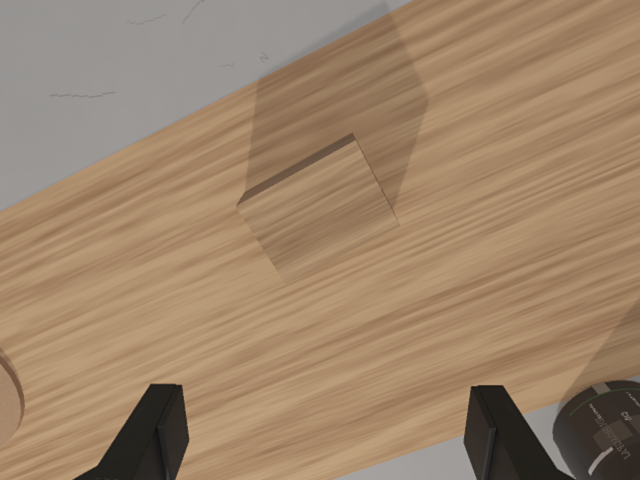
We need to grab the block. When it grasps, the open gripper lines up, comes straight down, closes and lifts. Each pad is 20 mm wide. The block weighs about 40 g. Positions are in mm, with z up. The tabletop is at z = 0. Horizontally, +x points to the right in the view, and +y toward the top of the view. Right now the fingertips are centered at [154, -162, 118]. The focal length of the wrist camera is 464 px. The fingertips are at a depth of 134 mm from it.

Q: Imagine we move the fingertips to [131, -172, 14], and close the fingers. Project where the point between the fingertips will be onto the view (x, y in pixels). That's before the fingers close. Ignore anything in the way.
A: [282, 284]

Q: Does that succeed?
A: No.

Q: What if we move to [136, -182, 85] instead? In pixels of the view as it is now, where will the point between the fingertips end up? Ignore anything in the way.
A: [278, 393]

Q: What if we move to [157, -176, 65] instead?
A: [333, 349]

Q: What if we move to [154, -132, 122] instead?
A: [326, 331]

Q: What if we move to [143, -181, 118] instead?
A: [289, 461]

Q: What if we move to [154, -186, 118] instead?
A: [325, 476]

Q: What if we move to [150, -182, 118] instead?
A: [313, 466]

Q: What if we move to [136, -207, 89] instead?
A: [278, 454]
